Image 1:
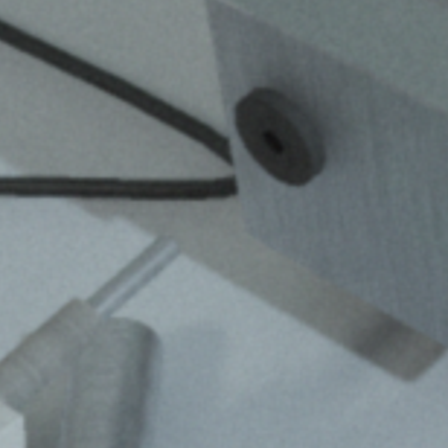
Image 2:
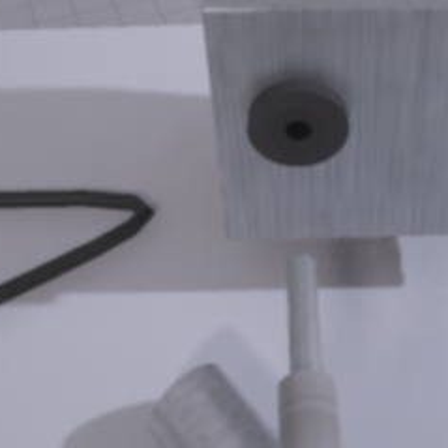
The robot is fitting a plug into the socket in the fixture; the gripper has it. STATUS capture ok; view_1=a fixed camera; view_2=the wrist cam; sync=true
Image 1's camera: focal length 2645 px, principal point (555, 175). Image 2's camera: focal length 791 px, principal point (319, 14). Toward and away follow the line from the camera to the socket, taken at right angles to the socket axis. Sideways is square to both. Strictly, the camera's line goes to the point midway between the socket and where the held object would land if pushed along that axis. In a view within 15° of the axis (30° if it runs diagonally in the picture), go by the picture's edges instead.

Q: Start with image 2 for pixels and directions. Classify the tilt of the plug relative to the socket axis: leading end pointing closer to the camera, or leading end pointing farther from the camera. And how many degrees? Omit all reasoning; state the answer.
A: 0.0°
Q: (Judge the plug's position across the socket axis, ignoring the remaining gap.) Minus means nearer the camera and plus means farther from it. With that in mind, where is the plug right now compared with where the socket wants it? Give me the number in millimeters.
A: +3 mm
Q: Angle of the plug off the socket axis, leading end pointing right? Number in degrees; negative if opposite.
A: -2.5
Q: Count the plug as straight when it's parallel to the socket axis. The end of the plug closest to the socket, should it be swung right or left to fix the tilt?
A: It should be swung right.
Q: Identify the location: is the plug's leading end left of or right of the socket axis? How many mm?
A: 0 mm
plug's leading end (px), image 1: (172, 243)
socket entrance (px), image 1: (273, 142)
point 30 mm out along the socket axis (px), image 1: (131, 256)
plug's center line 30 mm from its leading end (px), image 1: (28, 369)
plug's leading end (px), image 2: (300, 260)
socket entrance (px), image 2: (298, 130)
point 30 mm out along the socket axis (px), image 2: (297, 294)
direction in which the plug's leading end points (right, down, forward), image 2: [-0.06, -0.57, 0.82]
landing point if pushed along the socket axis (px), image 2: (300, 144)
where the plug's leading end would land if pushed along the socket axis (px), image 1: (276, 158)
